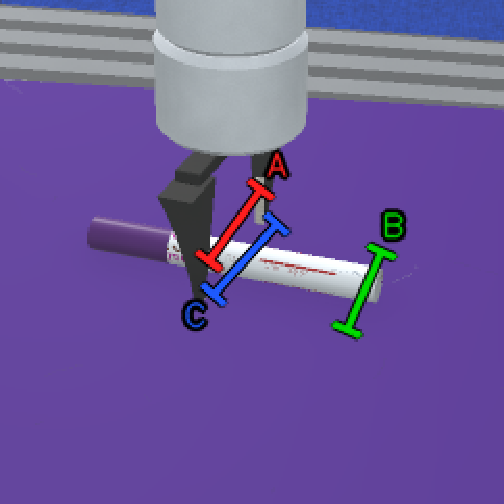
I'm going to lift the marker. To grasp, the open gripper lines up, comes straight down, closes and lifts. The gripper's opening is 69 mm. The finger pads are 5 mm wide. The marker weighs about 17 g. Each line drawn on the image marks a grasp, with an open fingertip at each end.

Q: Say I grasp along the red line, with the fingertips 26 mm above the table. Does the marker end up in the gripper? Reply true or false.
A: false
